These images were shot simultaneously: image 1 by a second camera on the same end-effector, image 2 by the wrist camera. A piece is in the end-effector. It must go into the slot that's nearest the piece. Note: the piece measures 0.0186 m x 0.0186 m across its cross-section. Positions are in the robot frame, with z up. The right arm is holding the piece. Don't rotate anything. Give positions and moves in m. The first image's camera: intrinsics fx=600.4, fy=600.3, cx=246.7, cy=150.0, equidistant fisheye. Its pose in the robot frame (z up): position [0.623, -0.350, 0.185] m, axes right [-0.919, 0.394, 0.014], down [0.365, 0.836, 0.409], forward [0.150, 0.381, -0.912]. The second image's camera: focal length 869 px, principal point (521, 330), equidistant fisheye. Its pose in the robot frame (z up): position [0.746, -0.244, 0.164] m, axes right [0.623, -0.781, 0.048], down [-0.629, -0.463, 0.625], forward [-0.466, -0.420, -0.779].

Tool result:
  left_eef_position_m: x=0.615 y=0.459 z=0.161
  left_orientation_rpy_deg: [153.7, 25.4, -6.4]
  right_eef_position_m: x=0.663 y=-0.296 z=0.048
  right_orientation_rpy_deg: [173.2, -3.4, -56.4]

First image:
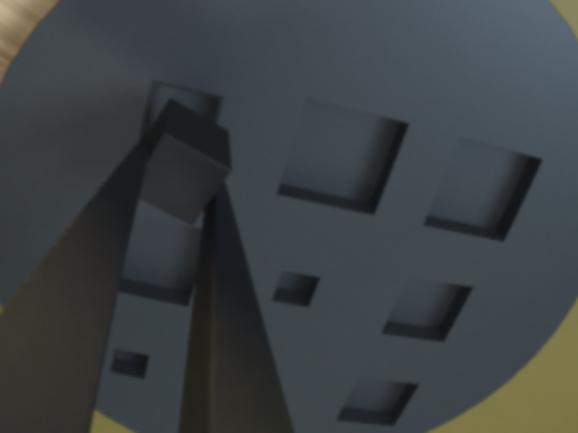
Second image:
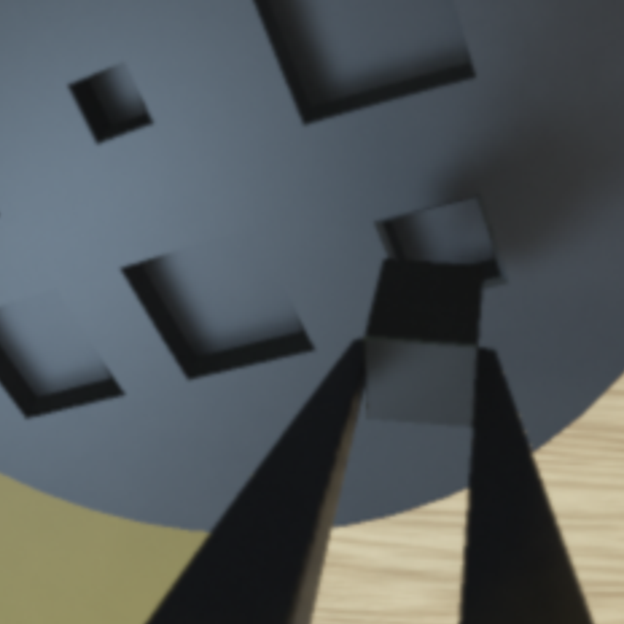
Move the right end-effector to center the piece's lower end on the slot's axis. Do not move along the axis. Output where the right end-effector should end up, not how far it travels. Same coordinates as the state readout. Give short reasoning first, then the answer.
Now at x=0.663 y=-0.296 z=0.048
Move by x=0.002 y=0.000 z=0.000
x: 0.663 + 0.002 = 0.665
y: -0.296 + 0.000 = -0.296
z: 0.048 + 0.000 = 0.048
So: x=0.665 y=-0.296 z=0.048
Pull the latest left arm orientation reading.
[153.7, 25.4, -6.4]
